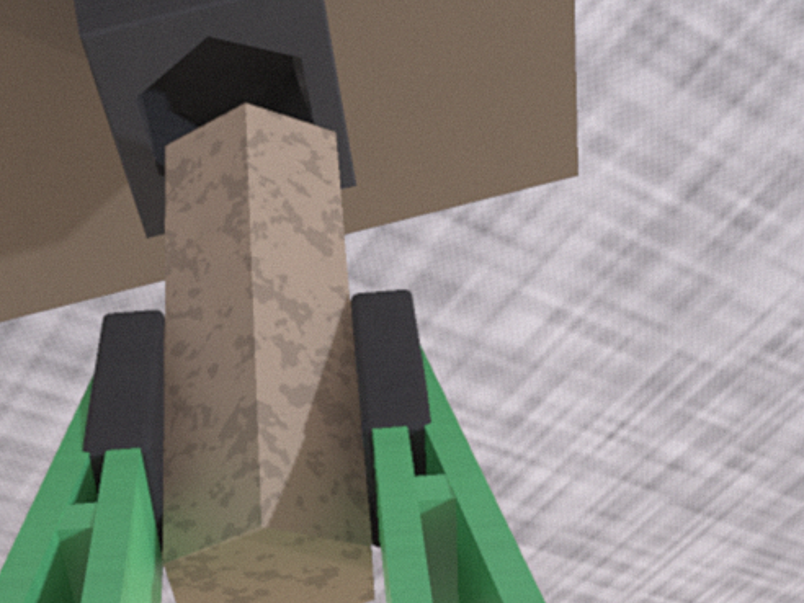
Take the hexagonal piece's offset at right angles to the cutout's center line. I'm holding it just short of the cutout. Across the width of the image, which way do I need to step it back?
To the left.
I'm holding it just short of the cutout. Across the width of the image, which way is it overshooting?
To the right.
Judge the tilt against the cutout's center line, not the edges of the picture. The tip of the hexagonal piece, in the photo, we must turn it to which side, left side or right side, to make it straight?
left
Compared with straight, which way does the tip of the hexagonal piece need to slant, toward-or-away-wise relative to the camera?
Away from the camera
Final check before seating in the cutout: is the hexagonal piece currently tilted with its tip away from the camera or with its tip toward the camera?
It is tilted with its tip 7.8° toward the camera.
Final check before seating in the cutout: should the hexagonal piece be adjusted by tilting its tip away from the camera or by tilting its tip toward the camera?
It should be adjusted by tilting its tip 7.8° away from the camera.
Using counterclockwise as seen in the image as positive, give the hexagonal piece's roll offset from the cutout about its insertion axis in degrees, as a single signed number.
-4.4
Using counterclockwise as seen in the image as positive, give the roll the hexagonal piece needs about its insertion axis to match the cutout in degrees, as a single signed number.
4.4
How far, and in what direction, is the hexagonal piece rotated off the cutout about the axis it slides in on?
4.4 degrees clockwise
